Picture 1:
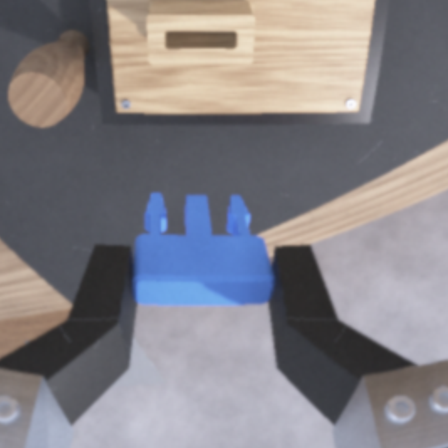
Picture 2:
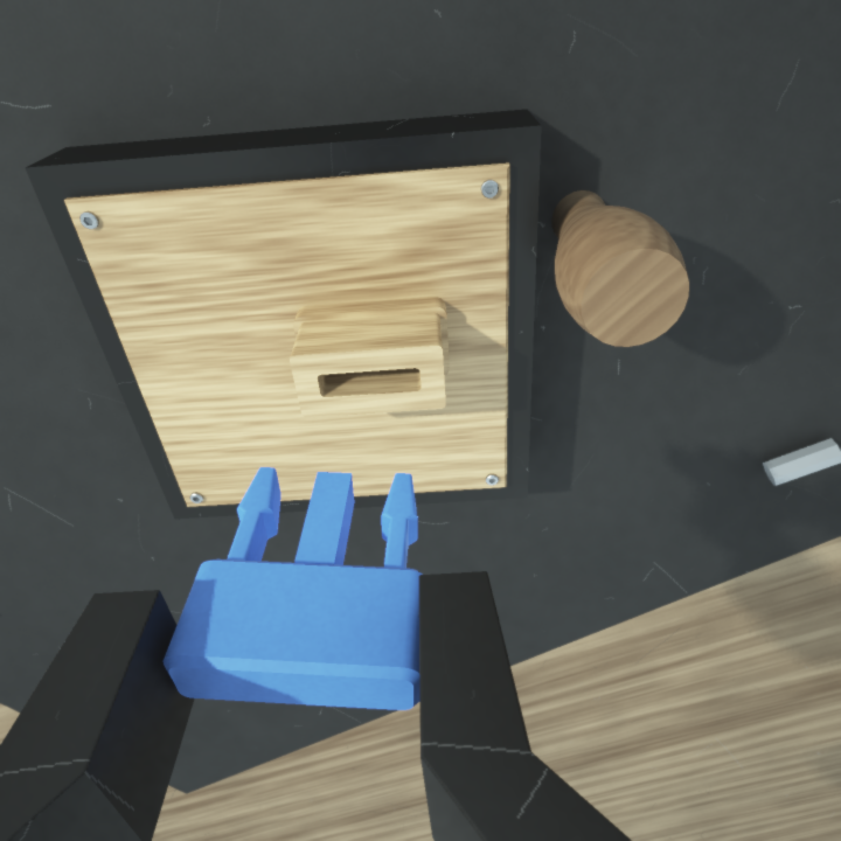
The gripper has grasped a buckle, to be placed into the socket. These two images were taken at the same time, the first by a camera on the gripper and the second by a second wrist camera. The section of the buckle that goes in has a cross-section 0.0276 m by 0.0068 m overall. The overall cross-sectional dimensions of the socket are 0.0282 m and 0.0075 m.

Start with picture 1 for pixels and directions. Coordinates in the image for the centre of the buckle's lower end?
(195, 204)
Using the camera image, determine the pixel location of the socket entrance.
(200, 40)
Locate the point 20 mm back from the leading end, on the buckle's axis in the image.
(200, 251)
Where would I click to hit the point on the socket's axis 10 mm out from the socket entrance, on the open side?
(200, 49)
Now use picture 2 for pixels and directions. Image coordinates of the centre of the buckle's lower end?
(336, 485)
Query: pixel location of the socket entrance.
(369, 382)
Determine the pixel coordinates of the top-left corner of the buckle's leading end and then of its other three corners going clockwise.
(258, 467), (412, 473), (412, 502), (265, 495)
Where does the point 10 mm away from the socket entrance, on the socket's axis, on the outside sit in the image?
(367, 403)
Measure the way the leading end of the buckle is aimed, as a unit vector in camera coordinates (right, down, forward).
[0.05, -0.65, 0.76]
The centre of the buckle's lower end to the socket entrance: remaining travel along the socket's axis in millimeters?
68.1 mm
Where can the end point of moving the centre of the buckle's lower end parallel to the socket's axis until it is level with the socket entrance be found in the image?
(363, 305)
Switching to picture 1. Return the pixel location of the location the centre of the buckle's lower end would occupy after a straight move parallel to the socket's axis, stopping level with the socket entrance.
(197, 93)
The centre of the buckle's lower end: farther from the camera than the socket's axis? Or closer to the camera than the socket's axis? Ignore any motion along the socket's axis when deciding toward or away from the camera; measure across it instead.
Farther
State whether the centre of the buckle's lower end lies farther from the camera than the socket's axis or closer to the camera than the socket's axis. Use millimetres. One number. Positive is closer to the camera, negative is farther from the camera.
-23.2
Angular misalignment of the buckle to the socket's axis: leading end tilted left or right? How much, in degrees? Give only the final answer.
4° left
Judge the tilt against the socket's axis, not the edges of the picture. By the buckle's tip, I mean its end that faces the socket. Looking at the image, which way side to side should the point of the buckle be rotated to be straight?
Right
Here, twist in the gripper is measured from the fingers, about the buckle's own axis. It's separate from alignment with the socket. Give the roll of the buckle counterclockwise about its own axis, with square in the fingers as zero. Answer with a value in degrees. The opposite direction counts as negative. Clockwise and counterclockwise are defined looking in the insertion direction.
-5
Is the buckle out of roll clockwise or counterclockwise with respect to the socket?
Clockwise
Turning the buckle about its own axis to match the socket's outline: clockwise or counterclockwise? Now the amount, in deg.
5° counterclockwise
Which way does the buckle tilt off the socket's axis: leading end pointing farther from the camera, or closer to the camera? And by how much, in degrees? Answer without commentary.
5° farther
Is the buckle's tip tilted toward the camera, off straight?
No.
